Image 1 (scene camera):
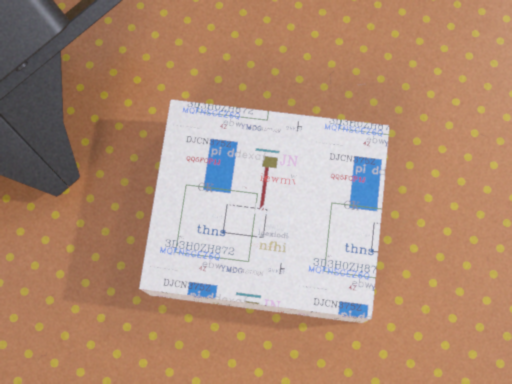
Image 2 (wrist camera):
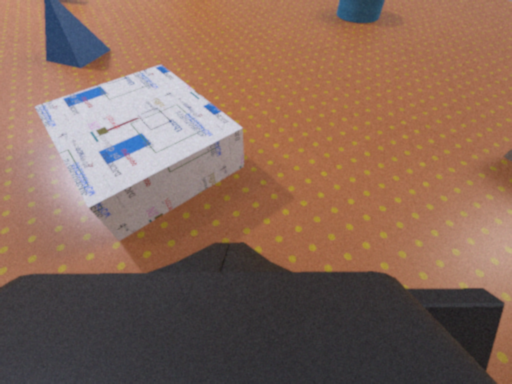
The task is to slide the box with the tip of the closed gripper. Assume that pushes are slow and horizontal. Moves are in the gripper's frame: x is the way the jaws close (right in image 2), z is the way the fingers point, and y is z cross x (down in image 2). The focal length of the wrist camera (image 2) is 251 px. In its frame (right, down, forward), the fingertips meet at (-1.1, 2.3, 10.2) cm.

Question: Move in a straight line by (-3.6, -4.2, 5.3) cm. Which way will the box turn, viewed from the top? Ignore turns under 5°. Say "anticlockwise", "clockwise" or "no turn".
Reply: anticlockwise

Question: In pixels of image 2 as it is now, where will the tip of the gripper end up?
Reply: (173, 139)

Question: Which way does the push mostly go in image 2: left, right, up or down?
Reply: up

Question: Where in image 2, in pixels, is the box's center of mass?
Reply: (143, 137)

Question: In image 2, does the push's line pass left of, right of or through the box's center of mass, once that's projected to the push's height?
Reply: Right of it
